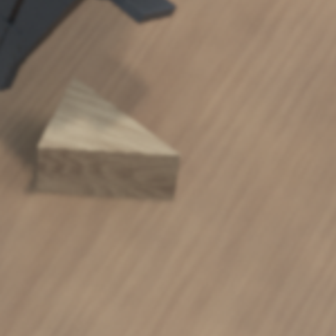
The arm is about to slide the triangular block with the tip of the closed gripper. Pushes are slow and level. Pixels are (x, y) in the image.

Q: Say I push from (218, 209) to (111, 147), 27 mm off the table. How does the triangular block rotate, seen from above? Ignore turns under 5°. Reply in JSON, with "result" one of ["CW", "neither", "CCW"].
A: {"result": "CCW"}
